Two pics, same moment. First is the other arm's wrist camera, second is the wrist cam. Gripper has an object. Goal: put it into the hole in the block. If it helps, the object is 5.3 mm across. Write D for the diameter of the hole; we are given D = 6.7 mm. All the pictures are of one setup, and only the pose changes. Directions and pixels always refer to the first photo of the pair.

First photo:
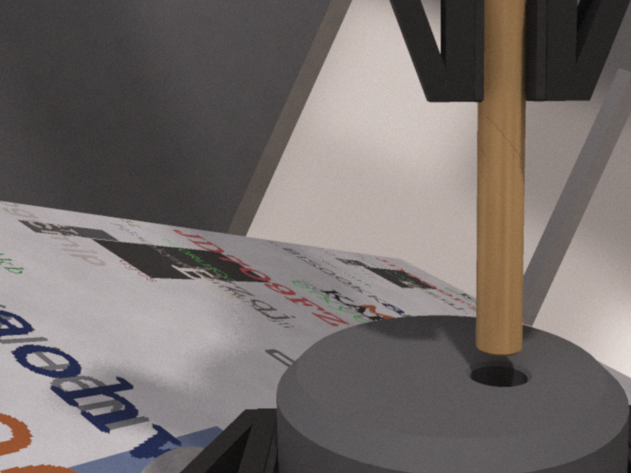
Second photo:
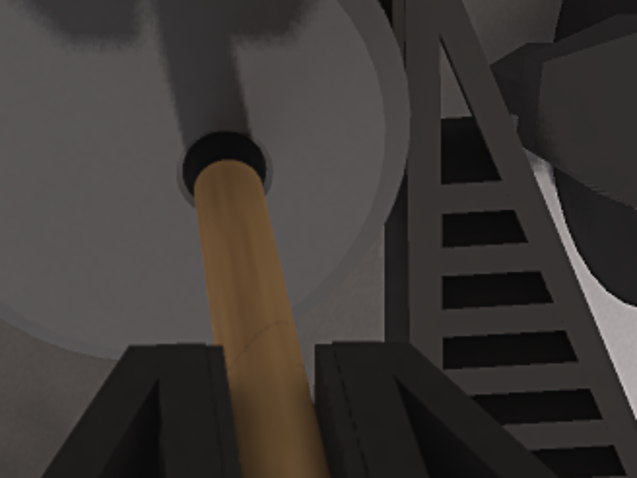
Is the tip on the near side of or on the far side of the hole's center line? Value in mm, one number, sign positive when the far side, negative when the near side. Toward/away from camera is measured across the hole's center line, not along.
0
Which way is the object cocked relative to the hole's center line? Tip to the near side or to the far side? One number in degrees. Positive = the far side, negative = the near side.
0.0

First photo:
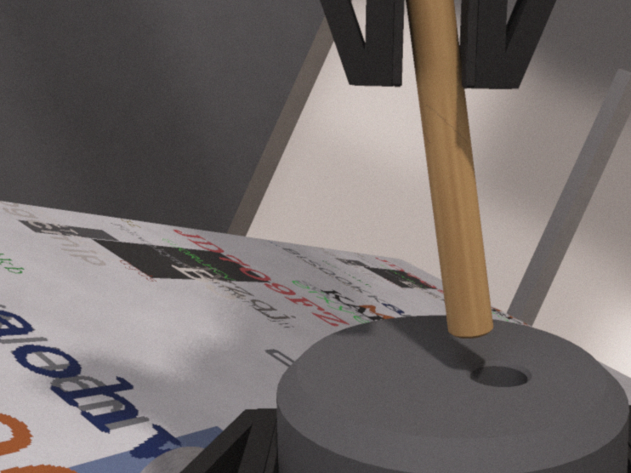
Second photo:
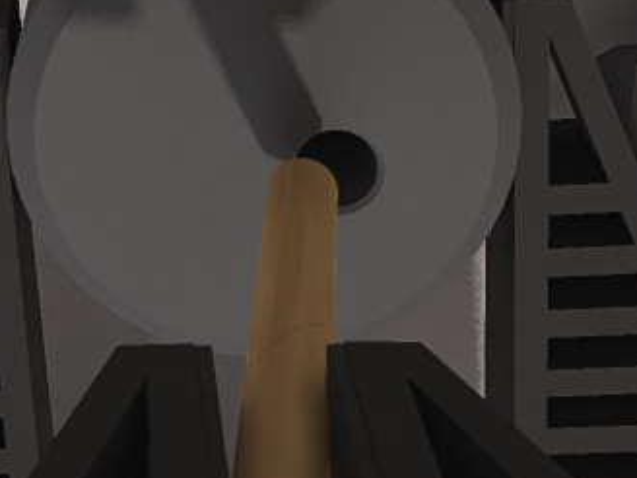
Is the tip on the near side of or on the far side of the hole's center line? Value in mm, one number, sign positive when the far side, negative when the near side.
1
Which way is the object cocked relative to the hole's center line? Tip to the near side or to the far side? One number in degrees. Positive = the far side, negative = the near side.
1.2

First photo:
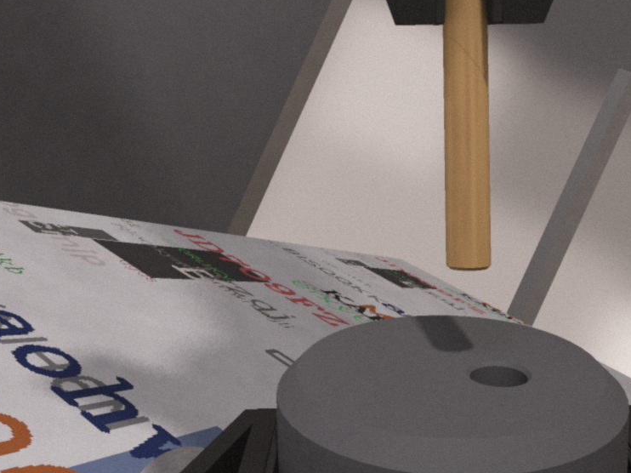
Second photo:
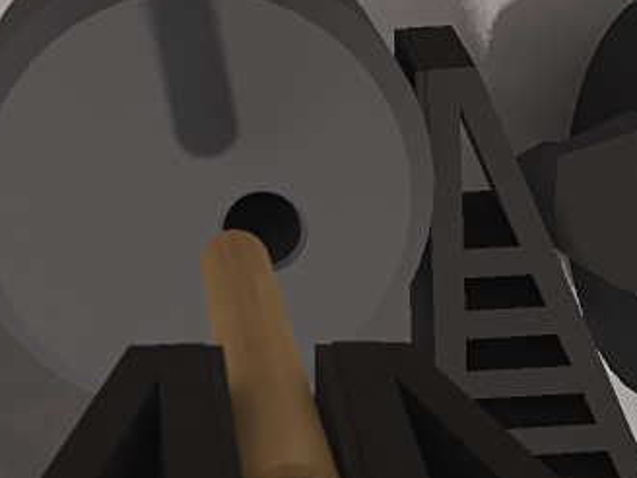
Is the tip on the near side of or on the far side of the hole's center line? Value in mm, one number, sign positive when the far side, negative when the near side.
2
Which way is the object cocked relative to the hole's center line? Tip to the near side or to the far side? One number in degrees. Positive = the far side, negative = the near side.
-6.6

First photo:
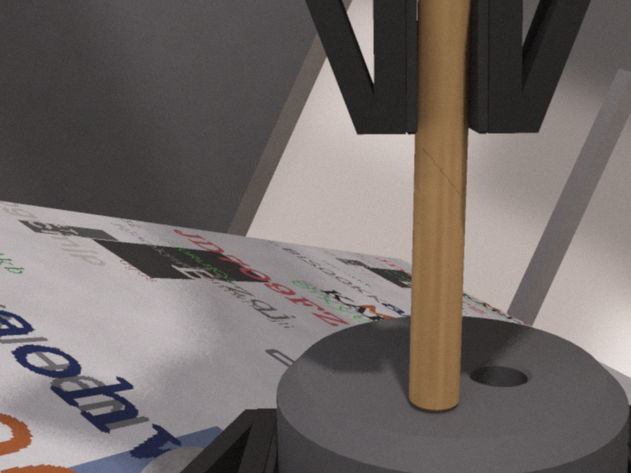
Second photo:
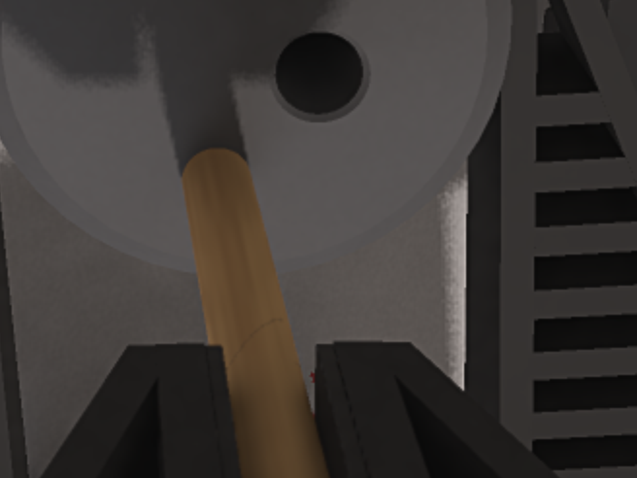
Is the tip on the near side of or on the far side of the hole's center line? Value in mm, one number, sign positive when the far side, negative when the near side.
-9
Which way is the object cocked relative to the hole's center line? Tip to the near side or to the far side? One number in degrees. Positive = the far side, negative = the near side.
2.0

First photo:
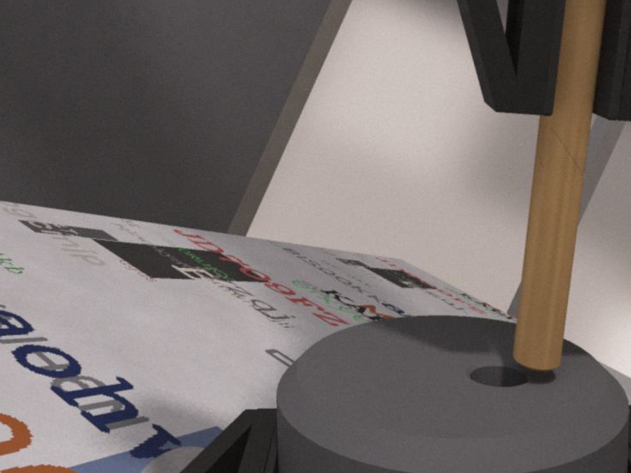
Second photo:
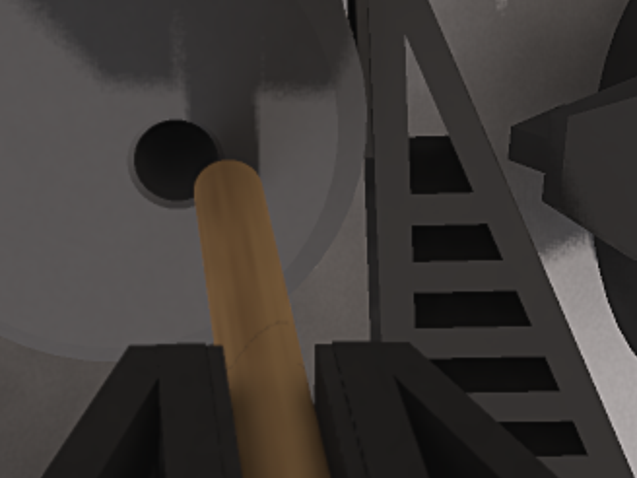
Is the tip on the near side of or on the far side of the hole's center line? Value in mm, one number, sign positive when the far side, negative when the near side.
-1
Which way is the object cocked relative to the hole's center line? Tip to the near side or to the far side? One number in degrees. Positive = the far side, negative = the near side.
4.0
